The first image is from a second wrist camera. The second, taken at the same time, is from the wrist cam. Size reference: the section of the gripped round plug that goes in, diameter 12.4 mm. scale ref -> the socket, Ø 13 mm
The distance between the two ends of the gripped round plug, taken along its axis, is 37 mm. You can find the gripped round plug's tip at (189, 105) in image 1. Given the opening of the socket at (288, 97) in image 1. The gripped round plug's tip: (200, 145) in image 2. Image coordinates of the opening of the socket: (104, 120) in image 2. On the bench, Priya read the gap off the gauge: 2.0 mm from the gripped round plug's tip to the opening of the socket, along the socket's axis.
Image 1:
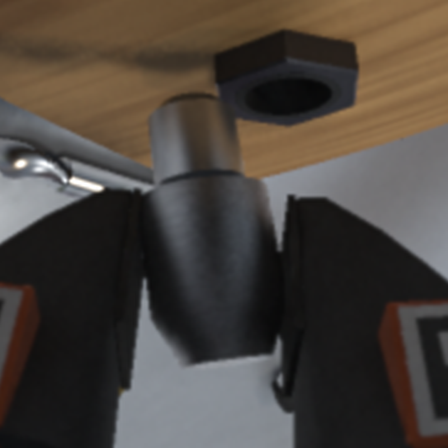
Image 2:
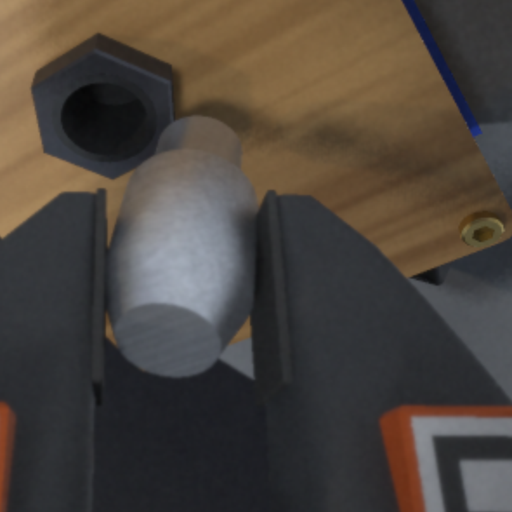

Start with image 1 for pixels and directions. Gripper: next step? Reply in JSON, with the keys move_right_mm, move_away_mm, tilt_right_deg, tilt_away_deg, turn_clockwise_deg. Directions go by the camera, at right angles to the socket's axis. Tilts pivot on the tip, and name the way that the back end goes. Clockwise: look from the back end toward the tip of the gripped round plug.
{"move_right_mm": 14.3, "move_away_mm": 3.1, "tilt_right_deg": -6, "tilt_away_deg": -2, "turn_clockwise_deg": 0}

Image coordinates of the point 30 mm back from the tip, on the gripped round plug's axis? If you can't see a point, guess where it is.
(219, 309)

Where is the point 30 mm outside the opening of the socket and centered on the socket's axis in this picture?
(304, 295)

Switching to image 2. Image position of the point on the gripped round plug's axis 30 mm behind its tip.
(175, 291)

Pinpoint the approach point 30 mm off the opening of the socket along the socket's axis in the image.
(80, 267)

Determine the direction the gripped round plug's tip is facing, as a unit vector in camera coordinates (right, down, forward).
[0.17, -0.57, 0.80]

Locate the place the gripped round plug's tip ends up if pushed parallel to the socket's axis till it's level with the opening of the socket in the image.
(200, 137)

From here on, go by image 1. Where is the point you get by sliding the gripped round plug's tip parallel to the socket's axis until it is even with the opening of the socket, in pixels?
(189, 92)
